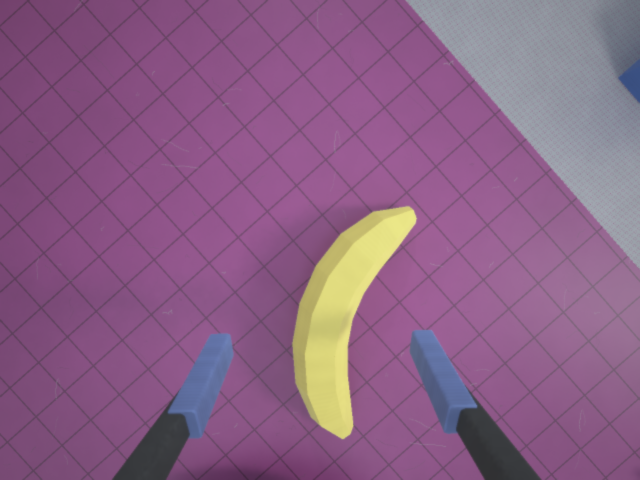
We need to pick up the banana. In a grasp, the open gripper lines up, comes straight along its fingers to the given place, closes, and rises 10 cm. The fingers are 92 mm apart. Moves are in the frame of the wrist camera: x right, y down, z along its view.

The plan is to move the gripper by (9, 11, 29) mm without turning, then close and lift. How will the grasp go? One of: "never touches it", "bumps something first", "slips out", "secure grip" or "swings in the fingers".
secure grip

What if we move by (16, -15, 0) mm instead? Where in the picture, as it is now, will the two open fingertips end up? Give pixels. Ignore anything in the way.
(263, 315) and (441, 312)
